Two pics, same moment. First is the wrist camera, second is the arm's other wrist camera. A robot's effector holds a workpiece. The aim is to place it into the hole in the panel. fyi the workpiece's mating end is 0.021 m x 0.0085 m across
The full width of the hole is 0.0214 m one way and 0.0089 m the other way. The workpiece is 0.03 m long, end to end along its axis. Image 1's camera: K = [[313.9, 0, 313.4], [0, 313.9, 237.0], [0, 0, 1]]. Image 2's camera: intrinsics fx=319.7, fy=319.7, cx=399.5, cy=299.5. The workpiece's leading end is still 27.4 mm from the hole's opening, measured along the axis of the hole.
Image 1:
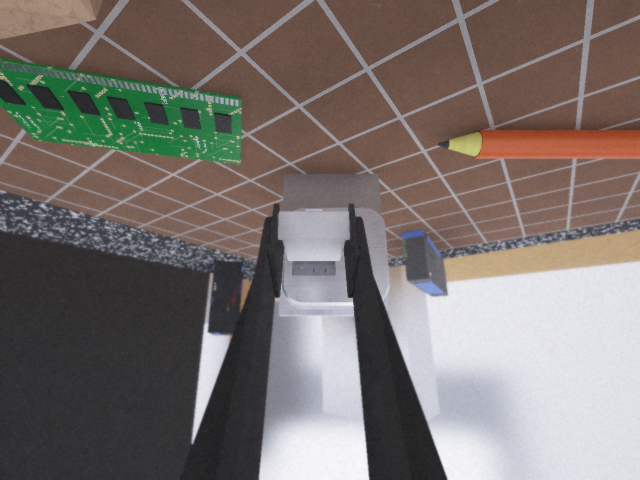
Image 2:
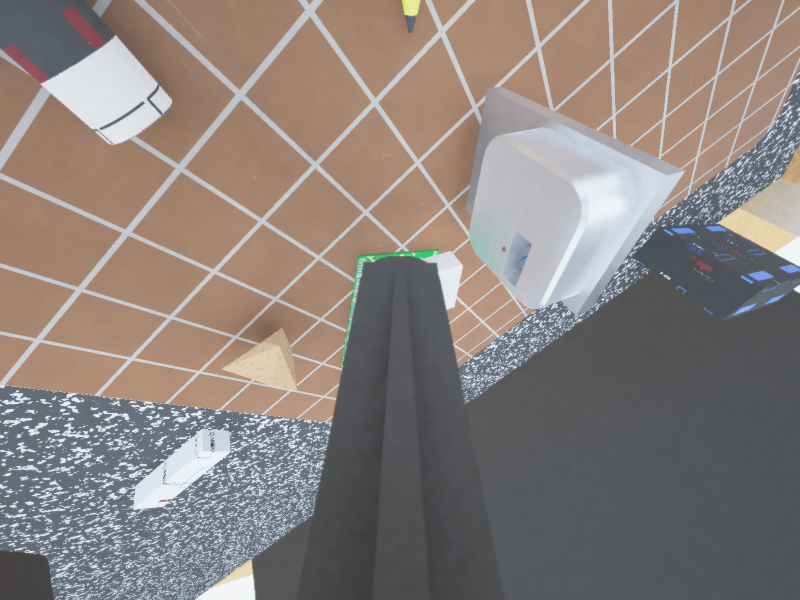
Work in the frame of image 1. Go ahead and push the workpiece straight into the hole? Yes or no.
Yes. It's lined up and straight, so guide it straight in.

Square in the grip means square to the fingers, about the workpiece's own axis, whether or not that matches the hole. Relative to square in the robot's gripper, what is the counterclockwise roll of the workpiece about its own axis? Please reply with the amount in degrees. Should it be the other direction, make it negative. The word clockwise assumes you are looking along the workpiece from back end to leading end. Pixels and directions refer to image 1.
0
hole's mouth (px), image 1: [313, 266]
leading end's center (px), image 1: [313, 251]
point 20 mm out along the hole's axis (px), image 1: [313, 255]
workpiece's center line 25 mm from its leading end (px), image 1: [313, 229]
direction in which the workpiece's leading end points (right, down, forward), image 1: [0.00, 0.32, 0.95]
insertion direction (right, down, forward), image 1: [0.00, 0.32, 0.95]
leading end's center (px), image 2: [452, 280]
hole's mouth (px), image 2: [515, 260]
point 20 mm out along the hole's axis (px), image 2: [470, 274]
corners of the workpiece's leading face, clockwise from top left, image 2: [450, 249], [463, 265], [454, 307], [443, 292]
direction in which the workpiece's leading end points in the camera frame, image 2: [0.92, -0.29, 0.27]
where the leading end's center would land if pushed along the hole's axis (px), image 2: [515, 260]
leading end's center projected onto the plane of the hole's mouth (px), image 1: [313, 266]
